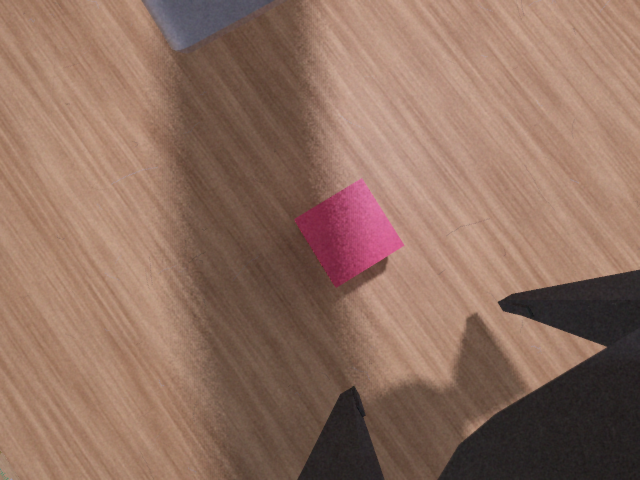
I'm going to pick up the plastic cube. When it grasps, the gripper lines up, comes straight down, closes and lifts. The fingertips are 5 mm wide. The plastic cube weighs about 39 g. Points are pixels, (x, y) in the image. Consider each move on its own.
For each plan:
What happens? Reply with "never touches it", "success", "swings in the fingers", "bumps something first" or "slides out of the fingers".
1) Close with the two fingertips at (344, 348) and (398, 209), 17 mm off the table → slides out of the fingers
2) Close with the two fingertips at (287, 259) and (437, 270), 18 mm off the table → slides out of the fingers
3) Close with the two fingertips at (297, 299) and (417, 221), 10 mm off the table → success
